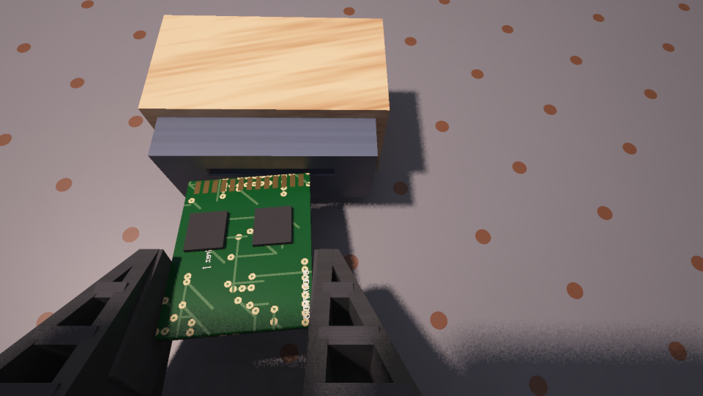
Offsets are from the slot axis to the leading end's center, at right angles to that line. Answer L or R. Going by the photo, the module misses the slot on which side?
L
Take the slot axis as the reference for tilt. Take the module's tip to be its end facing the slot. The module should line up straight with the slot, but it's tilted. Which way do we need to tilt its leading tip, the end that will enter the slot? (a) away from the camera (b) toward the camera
b
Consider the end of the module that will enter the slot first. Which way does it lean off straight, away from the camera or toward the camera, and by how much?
Away from the camera, 11°
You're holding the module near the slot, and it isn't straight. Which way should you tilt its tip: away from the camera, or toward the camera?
toward
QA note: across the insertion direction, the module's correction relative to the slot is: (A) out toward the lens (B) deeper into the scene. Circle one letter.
A
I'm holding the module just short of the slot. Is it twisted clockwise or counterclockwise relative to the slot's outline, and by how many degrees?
Counterclockwise, 2 degrees.
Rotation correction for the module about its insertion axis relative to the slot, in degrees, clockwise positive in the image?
+2
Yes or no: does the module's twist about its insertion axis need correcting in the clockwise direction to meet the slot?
Yes
